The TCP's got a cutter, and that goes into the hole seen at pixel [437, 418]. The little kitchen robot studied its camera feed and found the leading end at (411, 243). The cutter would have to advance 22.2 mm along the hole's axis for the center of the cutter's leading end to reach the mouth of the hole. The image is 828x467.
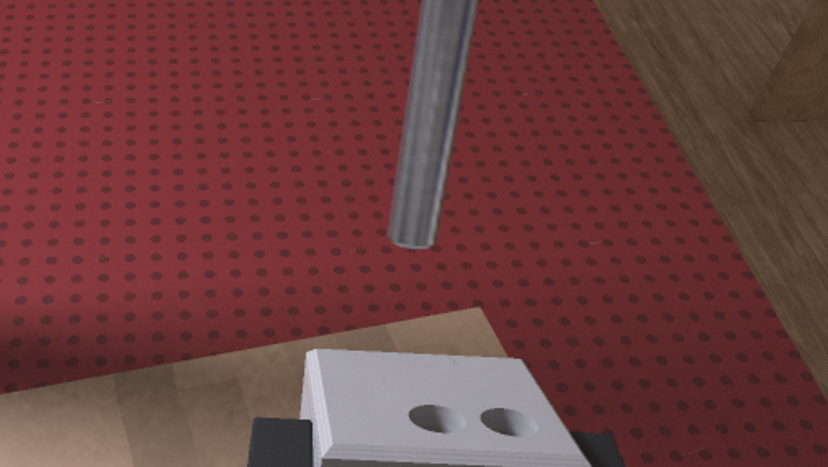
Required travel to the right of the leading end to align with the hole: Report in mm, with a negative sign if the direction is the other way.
+6.6

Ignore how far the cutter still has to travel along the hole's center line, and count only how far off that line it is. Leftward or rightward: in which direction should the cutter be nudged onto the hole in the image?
Rightward

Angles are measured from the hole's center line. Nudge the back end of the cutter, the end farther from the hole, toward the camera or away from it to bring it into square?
Toward the camera

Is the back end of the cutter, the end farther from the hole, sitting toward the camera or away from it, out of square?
Away from it
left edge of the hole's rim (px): (408, 413)
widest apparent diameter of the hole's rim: 58 px
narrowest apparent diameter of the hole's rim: 27 px
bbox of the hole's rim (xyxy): [408, 404, 465, 433]
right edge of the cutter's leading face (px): (431, 246)
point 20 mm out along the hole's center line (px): (463, 271)
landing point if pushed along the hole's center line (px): (386, 405)
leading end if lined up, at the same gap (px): (466, 254)
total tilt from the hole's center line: 2.5 degrees
